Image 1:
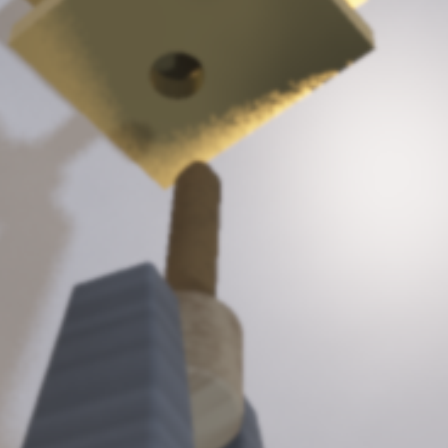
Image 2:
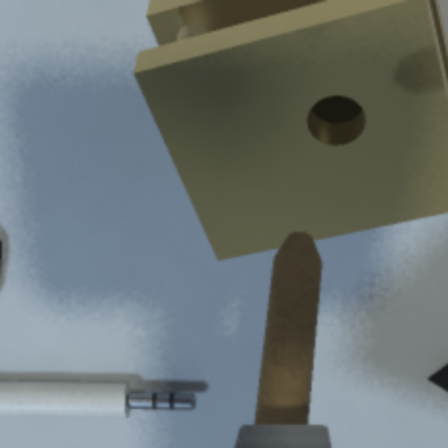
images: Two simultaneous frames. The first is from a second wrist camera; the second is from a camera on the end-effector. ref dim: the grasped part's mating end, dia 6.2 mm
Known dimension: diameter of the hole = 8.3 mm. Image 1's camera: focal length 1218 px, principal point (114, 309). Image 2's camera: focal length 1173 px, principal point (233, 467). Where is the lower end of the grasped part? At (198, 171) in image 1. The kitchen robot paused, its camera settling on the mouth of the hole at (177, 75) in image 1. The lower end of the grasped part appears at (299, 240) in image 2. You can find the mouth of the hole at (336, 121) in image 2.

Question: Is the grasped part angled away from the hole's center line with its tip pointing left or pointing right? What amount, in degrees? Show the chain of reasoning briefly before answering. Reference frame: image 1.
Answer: Tip at (198, 171)
30 mm back along its center line: (188, 304)
If it were straight, that would be at (193, 330)
The difference has a component of 6.1 px left
At about 8.82 px/mm, that's 6.1 / 8.82 = 0.7 mm
Its tail end leans asin(0.7 / 30) = 1° that way, so its tip points right
=> 1° right

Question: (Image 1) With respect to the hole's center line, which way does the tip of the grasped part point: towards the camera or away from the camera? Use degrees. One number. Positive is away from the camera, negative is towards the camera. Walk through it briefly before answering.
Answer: If it were straight, the grasped part would be seen about 37° from end-on
It's seen about 30° from end-on
Its tail end leans 37 - 30 = 7° towards the camera, so its tip points away from the camera
=> 7

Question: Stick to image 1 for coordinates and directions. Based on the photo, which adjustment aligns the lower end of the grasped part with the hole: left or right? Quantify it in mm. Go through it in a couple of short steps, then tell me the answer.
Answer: Tip at (198, 171), hole at (177, 75)
Gap along the axis ≈ 25.6 mm
Pushed straight in, it lands at (202, 66)
Its miss has a component of 24.9 px right
Scale that way ≈ 6.76 px/mm
Offset = 24.9 / 6.76 = 3.7 mm
=> 3.7 mm left

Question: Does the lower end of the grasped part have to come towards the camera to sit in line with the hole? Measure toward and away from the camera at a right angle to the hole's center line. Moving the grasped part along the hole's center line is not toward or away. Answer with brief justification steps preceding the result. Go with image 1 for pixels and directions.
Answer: Image 1: tip at (198, 171), hole at (177, 75)
Image 2: tip at (299, 240), hole at (336, 121)
Let g be the gap along the axis, d the offset away from image 1's camera, and s the offset to the right in image 1
s ≈ 3.7 mm
In image 1 it looks 12.3 mm out along the axis: 0.54 g + 0.84 d - 0.02 s = 12.3
In image 2 it looks 14.7 mm out along the axis: 0.57 g - 0.74 d - 0.36 s = 14.7
Solving: g = 25.8 mm, d = -1.8 mm
=> No

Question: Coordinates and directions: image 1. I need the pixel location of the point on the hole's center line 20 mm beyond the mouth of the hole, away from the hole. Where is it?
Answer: (172, 156)

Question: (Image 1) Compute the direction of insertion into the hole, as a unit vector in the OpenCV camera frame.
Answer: [0.07, -0.69, 0.72]

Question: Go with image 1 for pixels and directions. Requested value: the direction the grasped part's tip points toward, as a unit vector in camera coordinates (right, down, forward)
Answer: [0.09, -0.59, 0.80]

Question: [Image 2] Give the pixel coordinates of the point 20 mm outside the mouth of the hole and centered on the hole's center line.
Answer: (333, 212)

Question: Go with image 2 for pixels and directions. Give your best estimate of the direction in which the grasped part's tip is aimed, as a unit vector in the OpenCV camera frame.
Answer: [0.11, -0.85, 0.51]

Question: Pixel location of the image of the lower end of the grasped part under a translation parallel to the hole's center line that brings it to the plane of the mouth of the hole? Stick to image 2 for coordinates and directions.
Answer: (307, 120)

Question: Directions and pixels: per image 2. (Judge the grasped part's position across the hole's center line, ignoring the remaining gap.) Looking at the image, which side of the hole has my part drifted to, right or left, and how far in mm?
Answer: Left, 4.1 mm

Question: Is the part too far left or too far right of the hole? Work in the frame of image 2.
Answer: left
